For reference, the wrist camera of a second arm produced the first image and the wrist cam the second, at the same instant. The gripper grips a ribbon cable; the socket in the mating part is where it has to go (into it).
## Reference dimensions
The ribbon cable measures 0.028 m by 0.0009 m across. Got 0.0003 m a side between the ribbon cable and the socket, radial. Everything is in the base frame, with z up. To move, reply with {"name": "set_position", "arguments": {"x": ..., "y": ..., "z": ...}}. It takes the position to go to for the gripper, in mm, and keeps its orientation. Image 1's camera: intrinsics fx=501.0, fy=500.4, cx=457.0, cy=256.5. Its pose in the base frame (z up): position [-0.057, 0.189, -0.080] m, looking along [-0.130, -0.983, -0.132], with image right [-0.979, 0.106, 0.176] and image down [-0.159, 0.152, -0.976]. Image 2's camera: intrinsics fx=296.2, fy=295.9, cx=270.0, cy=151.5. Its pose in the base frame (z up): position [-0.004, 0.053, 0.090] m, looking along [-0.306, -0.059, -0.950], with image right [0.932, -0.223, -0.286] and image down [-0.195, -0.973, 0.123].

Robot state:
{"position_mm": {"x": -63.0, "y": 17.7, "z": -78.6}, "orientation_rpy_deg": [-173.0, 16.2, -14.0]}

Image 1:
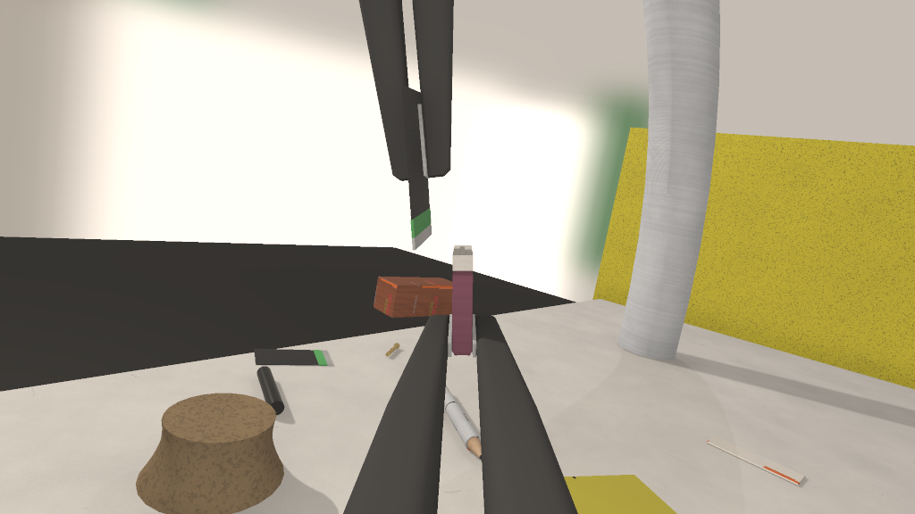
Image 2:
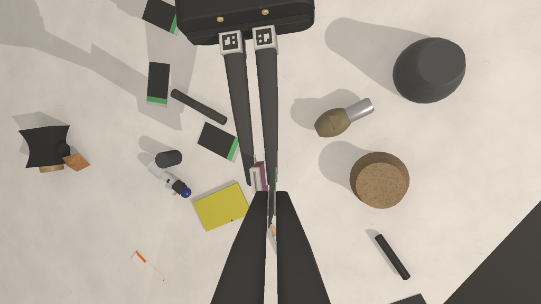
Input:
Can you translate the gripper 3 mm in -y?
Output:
{"name": "set_position", "arguments": {"x": -63.0, "y": 14.7, "z": -78.6}}
